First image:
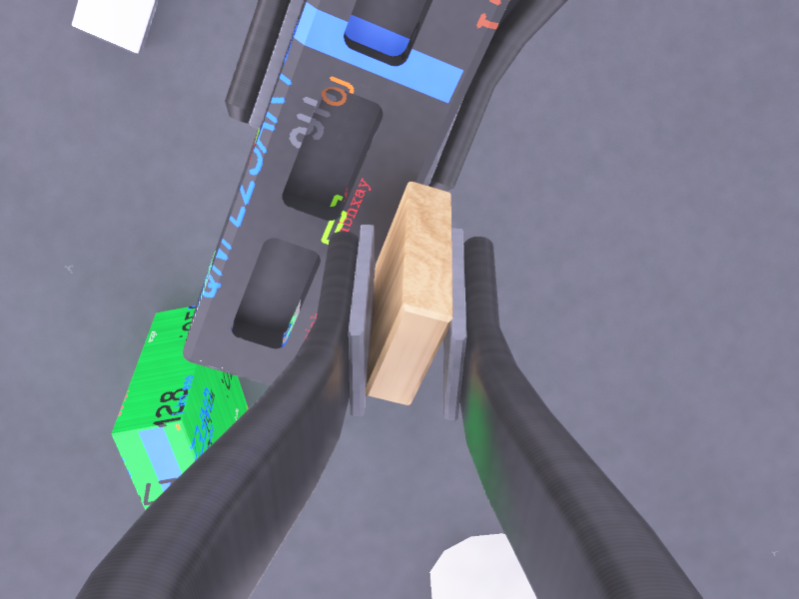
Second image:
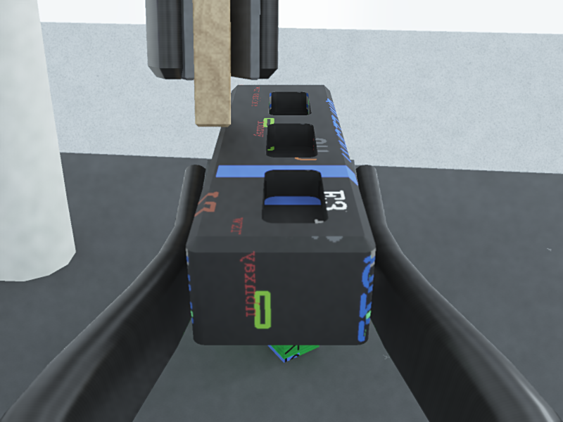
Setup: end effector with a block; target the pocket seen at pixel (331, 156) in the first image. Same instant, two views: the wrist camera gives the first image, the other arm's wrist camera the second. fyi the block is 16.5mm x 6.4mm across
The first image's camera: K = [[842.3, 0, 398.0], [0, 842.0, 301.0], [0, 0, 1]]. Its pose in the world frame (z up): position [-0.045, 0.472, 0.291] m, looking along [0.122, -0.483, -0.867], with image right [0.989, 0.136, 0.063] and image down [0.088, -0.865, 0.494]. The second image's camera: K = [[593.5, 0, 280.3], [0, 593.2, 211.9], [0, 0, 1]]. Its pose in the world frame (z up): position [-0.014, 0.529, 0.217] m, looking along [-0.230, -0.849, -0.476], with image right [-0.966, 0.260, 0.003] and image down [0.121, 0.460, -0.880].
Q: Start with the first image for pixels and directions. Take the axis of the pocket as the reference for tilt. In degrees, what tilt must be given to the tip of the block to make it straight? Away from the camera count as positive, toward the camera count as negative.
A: +9°
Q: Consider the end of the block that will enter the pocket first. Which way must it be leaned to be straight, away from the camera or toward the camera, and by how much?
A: Away from the camera, 9°
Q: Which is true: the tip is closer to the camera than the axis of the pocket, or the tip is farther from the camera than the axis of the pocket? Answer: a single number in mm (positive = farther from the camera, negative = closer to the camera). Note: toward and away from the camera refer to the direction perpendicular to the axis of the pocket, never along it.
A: +11.3
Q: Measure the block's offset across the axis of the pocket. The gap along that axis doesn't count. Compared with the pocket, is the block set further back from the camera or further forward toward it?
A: Further back
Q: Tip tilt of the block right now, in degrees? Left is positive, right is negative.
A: -5°
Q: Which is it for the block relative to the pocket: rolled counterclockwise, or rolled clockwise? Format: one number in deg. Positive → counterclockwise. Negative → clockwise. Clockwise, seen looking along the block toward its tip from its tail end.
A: +5
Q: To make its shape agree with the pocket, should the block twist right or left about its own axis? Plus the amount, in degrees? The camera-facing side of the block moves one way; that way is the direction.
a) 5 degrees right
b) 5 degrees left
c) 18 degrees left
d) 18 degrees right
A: a
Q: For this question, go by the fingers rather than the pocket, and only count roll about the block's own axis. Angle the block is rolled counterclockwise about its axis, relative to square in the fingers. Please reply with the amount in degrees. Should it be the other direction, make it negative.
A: -17
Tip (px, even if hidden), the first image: (411, 229)
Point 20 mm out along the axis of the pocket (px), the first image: (328, 220)
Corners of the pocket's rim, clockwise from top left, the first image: (324, 82), (387, 107), (336, 224), (278, 203)
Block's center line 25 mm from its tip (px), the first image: (406, 349)
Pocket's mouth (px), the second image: (291, 139)
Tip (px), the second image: (213, 121)
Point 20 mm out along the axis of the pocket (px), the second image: (292, 26)
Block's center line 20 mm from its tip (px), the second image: (212, 11)
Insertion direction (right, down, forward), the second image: [0.00, 0.90, 0.44]
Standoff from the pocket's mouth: 1.6 mm
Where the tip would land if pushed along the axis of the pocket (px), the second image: (214, 129)
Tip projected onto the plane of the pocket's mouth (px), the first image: (411, 224)
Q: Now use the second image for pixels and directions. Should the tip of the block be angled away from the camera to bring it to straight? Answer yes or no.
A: yes
